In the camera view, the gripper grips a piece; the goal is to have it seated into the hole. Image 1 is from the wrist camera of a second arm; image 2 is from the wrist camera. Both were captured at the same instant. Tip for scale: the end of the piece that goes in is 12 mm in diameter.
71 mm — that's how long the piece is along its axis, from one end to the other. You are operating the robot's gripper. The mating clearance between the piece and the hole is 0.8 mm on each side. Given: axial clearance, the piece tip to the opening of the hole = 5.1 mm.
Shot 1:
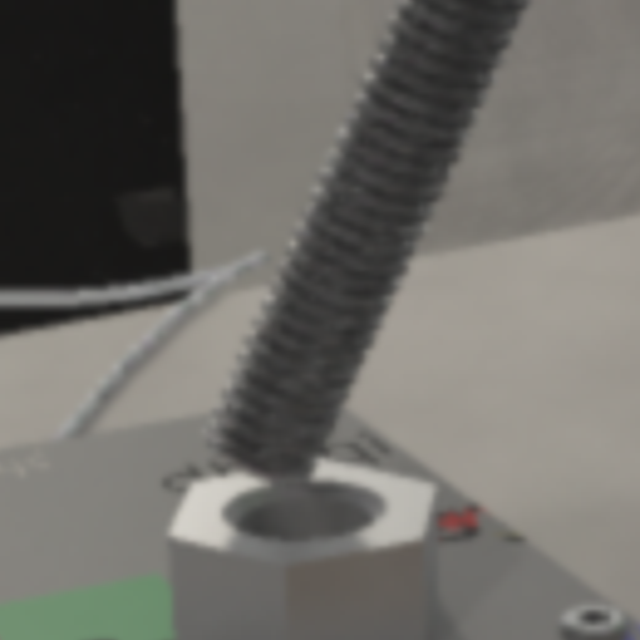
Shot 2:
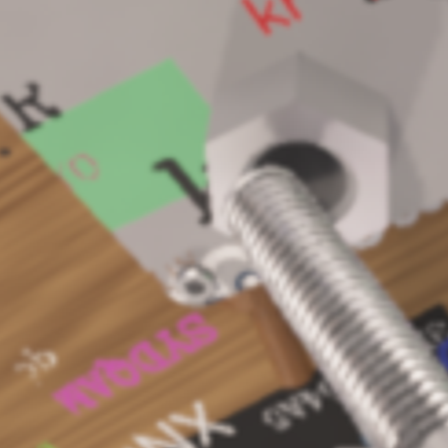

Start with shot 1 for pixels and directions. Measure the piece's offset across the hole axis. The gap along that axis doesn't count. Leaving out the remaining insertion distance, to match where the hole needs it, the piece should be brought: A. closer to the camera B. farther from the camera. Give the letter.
A

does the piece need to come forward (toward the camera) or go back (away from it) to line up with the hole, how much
forward, 1.9 mm

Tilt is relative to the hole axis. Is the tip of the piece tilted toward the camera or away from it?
away

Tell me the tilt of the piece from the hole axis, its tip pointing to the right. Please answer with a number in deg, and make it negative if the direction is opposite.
-25

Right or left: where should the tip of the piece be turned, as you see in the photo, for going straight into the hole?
right
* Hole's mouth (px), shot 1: (304, 509)
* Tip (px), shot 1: (256, 456)
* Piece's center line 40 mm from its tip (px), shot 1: (420, 95)
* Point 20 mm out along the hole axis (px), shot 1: (295, 315)
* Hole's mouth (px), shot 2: (299, 187)
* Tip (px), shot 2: (262, 202)
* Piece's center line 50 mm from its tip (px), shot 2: (431, 440)
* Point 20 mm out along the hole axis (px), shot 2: (292, 279)
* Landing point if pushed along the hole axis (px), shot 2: (264, 180)
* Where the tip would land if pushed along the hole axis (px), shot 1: (258, 504)
